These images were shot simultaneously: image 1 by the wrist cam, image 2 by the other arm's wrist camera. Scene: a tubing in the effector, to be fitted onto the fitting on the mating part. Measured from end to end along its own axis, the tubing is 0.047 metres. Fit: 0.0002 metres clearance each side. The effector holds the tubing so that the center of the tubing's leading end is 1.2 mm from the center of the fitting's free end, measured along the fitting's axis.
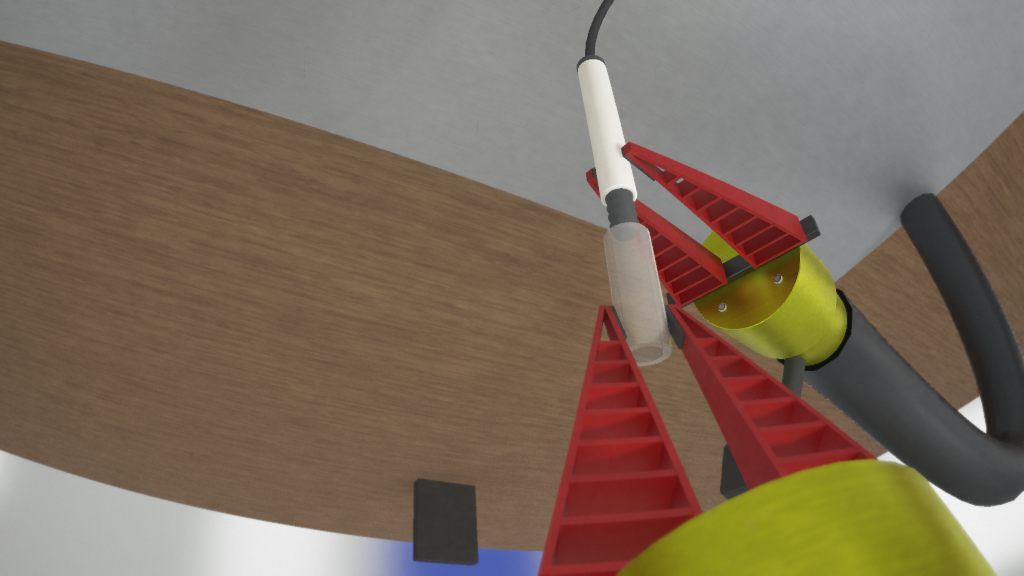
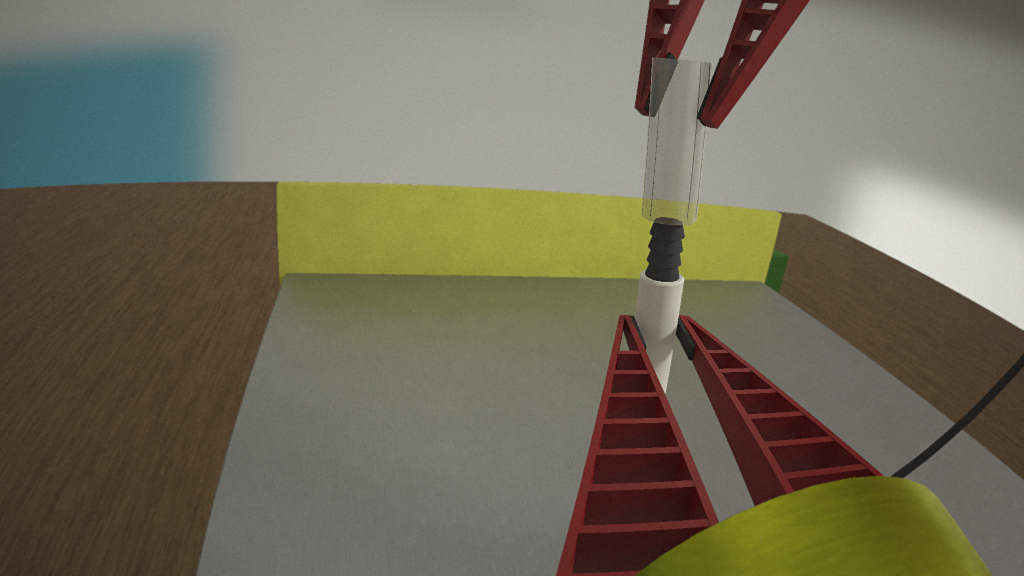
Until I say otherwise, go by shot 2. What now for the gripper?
It's lined up and straight, so guide it straight on.

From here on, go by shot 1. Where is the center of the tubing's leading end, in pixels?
(626, 236)

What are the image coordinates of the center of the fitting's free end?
(626, 234)

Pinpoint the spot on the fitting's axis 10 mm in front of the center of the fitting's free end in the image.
(630, 256)

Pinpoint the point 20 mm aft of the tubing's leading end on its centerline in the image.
(634, 283)

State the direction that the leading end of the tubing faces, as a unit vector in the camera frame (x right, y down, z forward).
[-0.02, -0.83, 0.55]

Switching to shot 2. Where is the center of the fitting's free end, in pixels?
(668, 221)

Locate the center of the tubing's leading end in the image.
(668, 217)

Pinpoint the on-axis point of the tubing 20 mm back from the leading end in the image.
(675, 151)

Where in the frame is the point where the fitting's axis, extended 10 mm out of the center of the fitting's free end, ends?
(672, 189)

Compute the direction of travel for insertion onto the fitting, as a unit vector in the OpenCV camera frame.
[-0.01, 0.91, 0.41]

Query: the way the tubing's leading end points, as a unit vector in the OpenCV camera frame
[-0.01, 0.91, 0.41]

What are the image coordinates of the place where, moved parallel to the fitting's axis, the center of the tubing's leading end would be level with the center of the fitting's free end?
(668, 221)

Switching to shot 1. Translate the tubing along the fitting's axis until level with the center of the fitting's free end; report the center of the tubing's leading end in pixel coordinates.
(625, 234)
